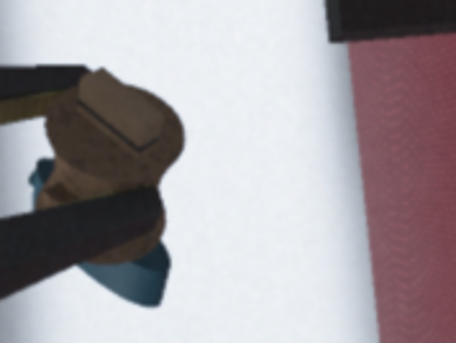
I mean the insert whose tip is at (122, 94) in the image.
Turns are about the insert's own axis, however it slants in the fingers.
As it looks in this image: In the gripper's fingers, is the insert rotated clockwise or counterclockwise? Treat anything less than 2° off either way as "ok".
counterclockwise
